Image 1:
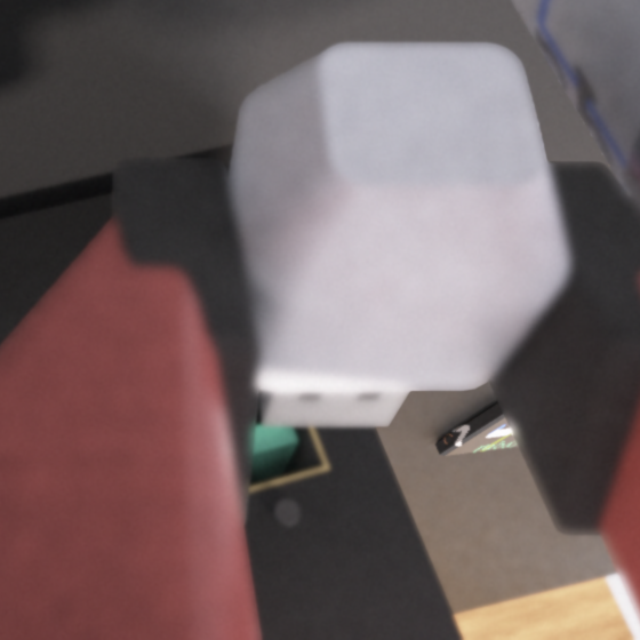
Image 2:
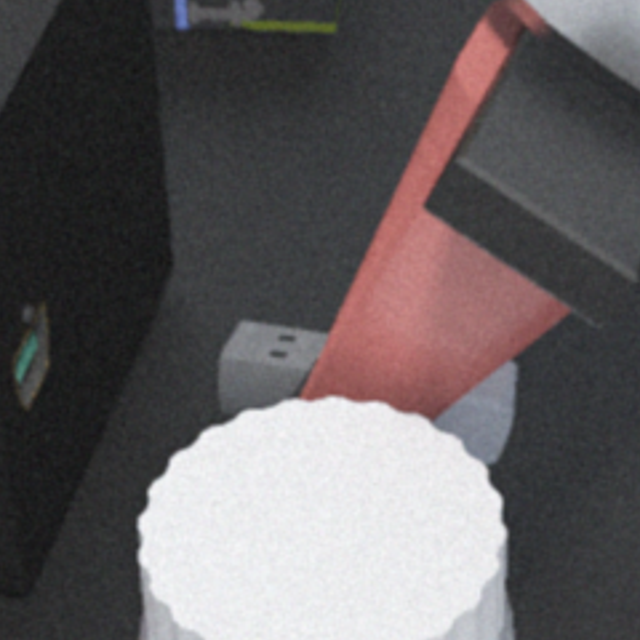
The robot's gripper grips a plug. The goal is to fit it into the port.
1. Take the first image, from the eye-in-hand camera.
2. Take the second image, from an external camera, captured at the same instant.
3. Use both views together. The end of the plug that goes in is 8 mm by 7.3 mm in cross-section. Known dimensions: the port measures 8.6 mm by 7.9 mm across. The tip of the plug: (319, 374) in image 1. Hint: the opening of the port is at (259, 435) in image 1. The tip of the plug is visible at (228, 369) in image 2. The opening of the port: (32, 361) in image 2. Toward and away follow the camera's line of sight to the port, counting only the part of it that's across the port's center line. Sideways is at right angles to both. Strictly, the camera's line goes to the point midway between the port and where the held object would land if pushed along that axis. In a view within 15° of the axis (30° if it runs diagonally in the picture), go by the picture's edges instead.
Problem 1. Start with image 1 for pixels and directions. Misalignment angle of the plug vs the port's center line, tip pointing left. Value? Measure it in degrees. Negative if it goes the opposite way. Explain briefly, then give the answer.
Tip at (319, 374)
20 mm back along its center line: (383, 220)
If it were straight, that would be at (388, 220)
The difference has a component of 4.8 px left
At about 20.33 px/mm, that's 4.8 / 20.33 = 0.2 mm
Its back end leans asin(0.2 / 20) = 1° that way, so its tip points right
So: -1
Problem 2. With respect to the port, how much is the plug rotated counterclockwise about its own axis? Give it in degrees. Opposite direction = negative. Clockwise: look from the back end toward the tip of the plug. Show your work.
Across its tip, its midline runs from (258, 374) to (380, 374)
Matched to the port, that would run from (261, 389) to (375, 358)
So it's rolled about 16° clockwise
So: -16
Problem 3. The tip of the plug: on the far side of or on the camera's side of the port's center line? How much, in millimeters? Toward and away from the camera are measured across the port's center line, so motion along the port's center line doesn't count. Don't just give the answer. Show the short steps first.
Image 1: tip at (319, 374), port at (259, 435)
Image 2: tip at (228, 369), port at (32, 361)
Let g be the gap along the axis, d the offset away from image 1's camera, and s the offset to the right in image 1
s ≈ 2.3 mm
In image 1 it looks 5.2 mm out along the axis: 0.36 g + 0.93 d - 0.03 s = 5.2
In image 2 it looks 19.9 mm out along the axis: 0.95 g + 0.03 d - 0.3 s = 19.9
Solving: g = 21.8 mm, d = -2.8 mm
So: Camera's side, 2.8 mm
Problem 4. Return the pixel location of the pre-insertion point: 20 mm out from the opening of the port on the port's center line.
(296, 336)
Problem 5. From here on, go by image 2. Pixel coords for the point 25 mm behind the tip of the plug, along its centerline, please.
(464, 406)
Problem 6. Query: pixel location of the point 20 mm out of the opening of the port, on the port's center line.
(214, 391)
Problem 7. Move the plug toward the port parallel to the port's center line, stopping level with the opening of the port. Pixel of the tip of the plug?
(29, 336)
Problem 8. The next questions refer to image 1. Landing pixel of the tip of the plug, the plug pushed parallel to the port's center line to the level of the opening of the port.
(273, 476)
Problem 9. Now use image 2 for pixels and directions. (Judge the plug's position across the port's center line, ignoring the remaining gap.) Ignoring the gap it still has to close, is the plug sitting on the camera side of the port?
Yes
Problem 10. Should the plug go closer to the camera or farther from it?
Farther
